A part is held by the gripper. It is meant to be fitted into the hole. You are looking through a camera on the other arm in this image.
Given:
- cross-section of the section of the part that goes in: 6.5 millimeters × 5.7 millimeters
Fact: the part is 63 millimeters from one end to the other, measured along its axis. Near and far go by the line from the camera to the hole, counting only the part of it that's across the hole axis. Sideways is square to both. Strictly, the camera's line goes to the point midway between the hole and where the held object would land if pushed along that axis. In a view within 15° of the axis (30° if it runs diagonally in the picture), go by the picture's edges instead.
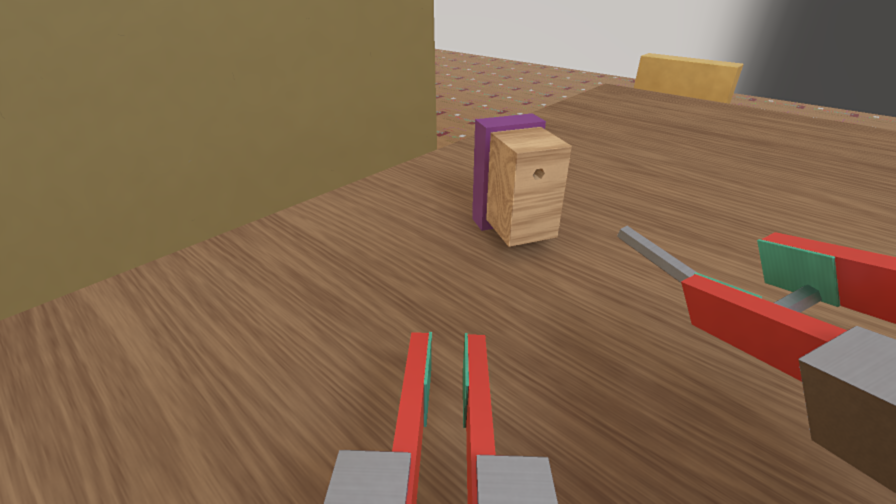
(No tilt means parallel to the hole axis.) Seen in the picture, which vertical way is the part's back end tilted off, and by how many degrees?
Up, 2°

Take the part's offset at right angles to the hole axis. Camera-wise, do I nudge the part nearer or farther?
nearer

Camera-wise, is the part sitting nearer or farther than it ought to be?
farther

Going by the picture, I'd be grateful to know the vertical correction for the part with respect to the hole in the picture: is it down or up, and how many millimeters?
Down, 3.1 mm

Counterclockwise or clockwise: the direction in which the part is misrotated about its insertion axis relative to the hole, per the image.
counterclockwise
